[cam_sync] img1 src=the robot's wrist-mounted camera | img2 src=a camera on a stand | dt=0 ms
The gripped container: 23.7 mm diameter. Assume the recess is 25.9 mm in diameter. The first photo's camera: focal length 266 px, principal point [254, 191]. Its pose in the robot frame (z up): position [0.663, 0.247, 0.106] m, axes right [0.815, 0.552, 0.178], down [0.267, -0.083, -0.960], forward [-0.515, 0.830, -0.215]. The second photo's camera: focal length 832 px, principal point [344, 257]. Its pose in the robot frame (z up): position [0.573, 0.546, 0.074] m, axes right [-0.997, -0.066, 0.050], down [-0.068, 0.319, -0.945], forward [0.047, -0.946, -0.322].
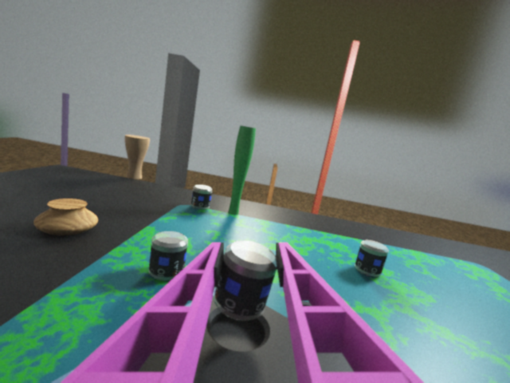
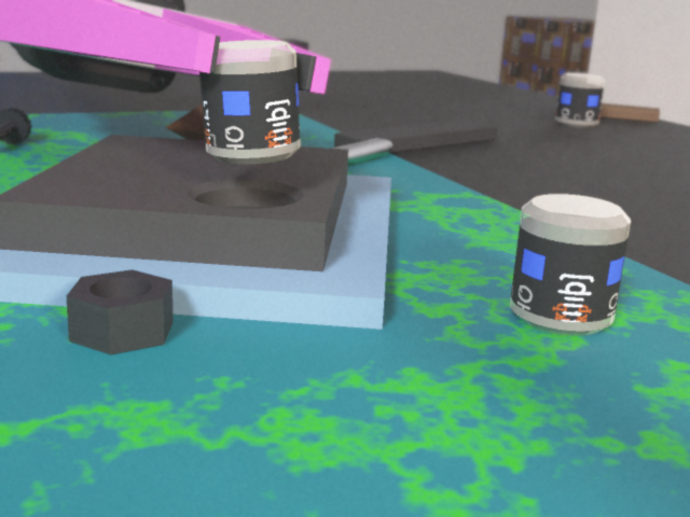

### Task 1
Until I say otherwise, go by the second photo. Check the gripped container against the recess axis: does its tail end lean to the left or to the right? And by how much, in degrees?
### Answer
left, 4°

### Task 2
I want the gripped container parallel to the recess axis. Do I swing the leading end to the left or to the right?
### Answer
left

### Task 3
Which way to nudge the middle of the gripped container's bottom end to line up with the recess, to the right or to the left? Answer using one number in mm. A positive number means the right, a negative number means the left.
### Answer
-2.0

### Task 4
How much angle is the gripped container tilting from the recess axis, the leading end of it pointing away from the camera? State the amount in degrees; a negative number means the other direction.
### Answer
+1

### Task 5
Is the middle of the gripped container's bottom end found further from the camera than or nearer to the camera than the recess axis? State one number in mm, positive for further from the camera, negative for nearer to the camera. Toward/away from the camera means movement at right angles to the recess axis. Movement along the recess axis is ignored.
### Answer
+0.2
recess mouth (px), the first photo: [238, 325]
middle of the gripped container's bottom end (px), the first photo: [238, 304]
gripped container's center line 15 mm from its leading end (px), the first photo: [246, 276]
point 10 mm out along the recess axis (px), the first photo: [242, 306]
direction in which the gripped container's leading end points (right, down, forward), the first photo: [-0.25, 0.94, 0.23]
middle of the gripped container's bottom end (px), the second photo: [253, 154]
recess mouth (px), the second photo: [245, 193]
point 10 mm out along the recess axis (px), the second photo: [246, 154]
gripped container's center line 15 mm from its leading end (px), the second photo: [250, 95]
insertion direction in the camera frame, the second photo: [-0.05, 0.95, 0.32]
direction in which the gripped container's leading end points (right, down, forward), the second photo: [0.03, 0.94, 0.35]
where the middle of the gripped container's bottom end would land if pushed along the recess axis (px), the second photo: [253, 193]
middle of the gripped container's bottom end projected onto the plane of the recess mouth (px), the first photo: [234, 323]
